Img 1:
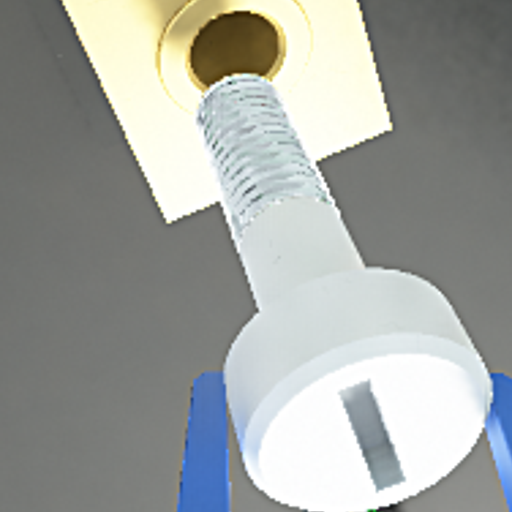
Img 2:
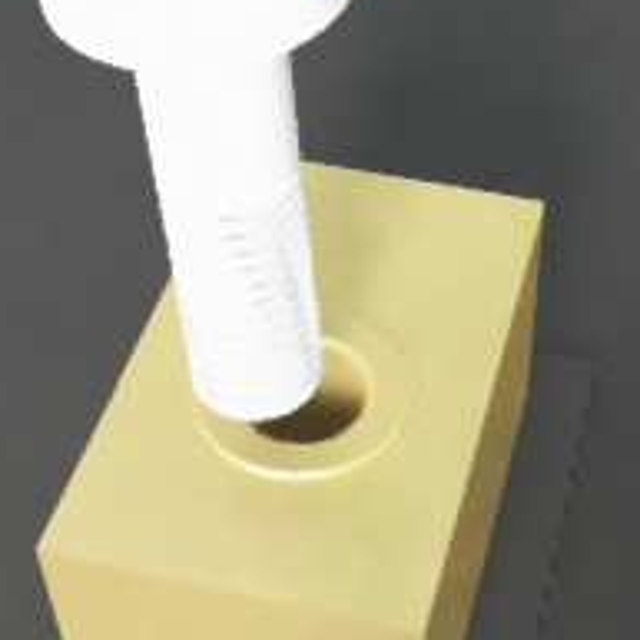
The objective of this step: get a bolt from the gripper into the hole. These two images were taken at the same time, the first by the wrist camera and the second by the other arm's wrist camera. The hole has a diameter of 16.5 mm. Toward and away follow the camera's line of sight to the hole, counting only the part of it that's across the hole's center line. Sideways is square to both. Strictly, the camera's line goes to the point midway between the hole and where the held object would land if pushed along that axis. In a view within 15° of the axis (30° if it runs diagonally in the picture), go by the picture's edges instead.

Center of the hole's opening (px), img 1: x=236, y=55
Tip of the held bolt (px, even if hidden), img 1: x=238, y=110
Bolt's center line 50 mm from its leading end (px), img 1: x=325, y=321
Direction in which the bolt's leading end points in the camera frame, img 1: [-0.18, -0.52, 0.83]
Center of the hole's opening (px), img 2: x=302, y=388
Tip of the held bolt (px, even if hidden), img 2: x=258, y=374
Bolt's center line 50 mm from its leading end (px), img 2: x=208, y=34
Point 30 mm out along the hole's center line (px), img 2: x=290, y=216
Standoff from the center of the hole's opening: 8 mm
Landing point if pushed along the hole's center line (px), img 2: x=262, y=414
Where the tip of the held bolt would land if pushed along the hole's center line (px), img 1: x=226, y=86
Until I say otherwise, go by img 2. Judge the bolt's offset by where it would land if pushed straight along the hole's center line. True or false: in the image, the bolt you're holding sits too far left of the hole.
True
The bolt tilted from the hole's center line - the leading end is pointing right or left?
Right
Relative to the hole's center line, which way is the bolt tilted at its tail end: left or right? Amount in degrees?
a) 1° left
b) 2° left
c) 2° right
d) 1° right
b
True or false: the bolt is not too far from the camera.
True
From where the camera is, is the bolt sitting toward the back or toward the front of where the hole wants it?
front
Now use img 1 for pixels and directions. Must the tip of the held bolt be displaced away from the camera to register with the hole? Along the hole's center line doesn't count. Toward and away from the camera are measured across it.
No
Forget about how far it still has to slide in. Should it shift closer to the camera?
Yes
